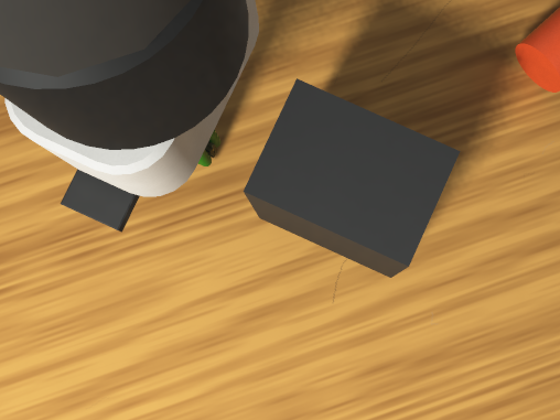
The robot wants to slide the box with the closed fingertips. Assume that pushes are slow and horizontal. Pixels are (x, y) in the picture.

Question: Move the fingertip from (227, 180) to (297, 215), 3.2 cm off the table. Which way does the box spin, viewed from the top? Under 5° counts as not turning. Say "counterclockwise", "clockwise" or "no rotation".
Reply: counterclockwise
